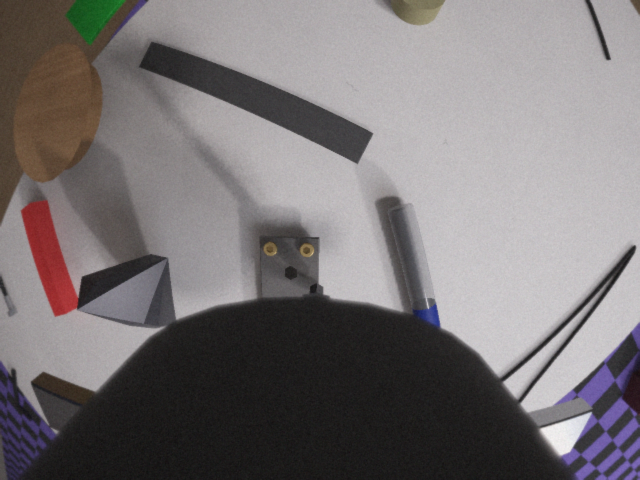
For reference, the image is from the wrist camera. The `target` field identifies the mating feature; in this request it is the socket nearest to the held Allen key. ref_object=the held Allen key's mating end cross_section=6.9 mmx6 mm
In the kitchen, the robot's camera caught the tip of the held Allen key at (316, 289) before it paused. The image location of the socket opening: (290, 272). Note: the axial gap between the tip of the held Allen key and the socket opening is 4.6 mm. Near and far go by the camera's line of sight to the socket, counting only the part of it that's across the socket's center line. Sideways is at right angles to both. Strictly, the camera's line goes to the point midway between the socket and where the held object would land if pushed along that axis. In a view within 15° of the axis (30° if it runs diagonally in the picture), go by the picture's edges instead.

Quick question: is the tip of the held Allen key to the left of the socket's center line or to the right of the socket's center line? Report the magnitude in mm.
right, 14.1 mm

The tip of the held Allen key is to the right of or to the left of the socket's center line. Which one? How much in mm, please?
right, 14.1 mm

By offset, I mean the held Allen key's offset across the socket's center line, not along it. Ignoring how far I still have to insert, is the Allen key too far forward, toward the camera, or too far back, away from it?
It's too far back.

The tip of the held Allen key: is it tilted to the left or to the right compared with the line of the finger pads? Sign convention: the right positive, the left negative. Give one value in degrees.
0

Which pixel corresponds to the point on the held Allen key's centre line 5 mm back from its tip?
(316, 293)

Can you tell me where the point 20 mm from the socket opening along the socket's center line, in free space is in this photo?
(282, 287)

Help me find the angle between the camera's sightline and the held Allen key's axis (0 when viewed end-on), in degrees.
21°

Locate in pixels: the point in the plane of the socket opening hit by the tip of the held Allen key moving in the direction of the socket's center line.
(317, 286)

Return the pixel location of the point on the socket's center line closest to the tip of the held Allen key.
(288, 275)

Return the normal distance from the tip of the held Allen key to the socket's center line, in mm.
14.2 mm
